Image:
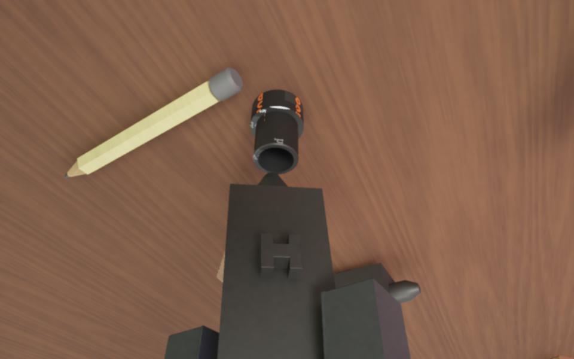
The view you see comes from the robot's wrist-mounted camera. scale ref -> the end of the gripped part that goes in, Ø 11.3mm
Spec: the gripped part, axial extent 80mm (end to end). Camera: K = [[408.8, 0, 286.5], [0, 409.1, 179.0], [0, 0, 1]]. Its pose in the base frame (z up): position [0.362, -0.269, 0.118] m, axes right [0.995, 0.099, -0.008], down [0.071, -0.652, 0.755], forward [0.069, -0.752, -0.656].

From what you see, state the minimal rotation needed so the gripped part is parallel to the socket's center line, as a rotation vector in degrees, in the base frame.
[2, -3, 0]
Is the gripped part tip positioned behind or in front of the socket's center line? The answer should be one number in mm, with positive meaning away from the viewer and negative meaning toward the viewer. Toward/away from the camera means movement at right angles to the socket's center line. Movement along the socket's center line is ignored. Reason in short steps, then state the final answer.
Tip at (271, 177), socket at (275, 160)
Gap along the axis ≈ 0.9 mm
Pushed straight in, it lands at (271, 175)
Its miss has a component of 15.6 px away from the viewer
Scale that way ≈ 2.02 px/mm
Offset = 15.6 / 2.02 = 7.7 mm
=> 7.7
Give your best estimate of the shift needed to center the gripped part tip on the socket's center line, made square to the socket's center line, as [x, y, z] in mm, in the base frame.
[0.8, 7.8, 0.0]
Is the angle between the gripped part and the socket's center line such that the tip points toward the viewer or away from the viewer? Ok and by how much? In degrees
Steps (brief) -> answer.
If it were straight, the gripped part would be seen about 49° from end-on
It's seen about 47° from end-on
Its back end leans 49 - 47 = 2° toward the viewer, so its tip points away from the viewer
=> 2° away
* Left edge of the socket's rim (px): (257, 159)
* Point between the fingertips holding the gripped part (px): (275, 319)
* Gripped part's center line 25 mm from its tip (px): (273, 238)
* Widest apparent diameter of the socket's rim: 36 px
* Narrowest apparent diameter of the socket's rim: 25 px
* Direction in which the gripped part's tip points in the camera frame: [-0.04, -0.73, 0.68]
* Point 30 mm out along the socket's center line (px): (273, 238)
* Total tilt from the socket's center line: 3°
